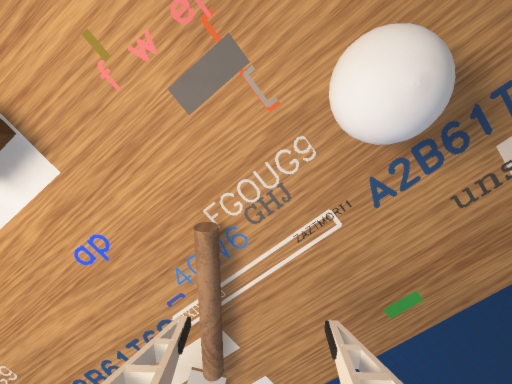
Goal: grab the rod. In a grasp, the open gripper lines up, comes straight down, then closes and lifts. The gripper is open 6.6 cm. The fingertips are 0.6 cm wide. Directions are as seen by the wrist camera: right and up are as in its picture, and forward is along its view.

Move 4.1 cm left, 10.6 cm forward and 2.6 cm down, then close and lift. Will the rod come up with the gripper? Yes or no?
Yes

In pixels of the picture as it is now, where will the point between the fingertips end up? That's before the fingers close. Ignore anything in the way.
(210, 294)

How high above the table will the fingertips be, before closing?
0.7 cm

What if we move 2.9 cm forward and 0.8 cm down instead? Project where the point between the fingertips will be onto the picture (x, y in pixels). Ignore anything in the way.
(257, 312)

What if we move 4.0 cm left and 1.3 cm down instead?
(177, 349)

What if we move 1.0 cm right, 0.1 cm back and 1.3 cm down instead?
(278, 351)

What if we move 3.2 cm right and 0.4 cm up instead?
(321, 315)

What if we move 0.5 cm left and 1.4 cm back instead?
(247, 338)

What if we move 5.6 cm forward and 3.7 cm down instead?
(257, 337)

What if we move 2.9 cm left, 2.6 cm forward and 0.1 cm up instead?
(208, 299)

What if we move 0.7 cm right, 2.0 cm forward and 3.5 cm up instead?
(270, 243)
